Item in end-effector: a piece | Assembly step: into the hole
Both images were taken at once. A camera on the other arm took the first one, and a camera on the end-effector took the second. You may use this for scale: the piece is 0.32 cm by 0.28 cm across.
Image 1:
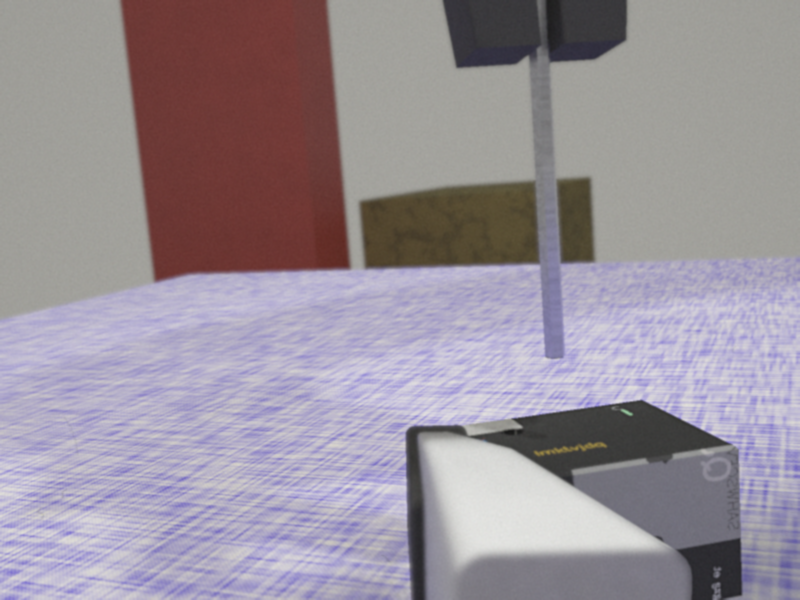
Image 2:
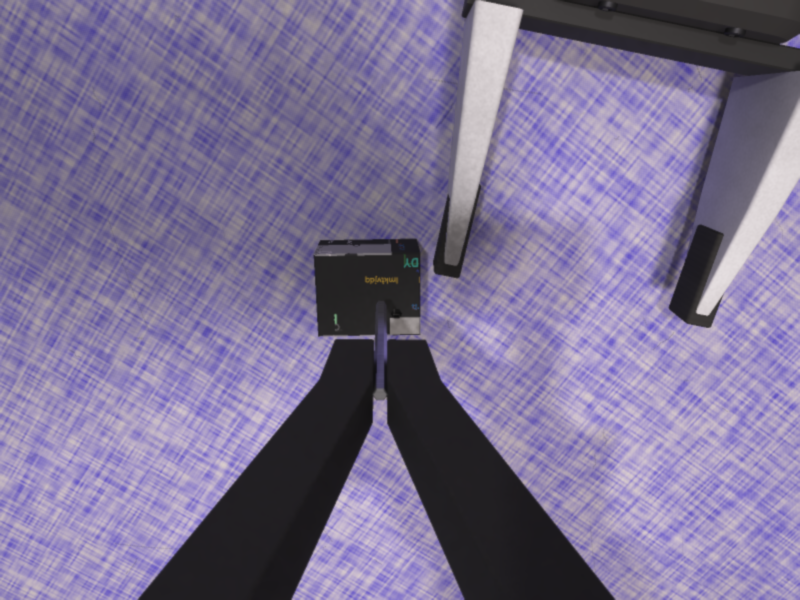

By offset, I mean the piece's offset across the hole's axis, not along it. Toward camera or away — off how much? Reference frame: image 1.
5 mm toward the camera.

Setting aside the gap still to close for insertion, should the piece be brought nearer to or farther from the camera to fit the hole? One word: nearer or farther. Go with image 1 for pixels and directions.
farther

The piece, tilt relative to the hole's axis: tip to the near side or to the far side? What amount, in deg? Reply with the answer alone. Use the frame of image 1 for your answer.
0 degrees

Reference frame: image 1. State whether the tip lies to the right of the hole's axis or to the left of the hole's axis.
right

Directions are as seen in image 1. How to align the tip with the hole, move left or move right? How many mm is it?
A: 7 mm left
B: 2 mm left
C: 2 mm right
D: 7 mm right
A
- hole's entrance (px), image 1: (512, 431)
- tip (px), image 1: (555, 357)
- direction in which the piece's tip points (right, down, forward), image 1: [0.08, 0.99, 0.15]
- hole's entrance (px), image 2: (396, 313)
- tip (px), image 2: (381, 304)
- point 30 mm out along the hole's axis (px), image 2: (398, 347)
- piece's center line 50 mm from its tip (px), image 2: (380, 370)
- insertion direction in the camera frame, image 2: [-0.02, -0.30, 0.95]
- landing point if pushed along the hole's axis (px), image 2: (381, 292)
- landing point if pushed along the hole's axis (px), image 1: (559, 440)
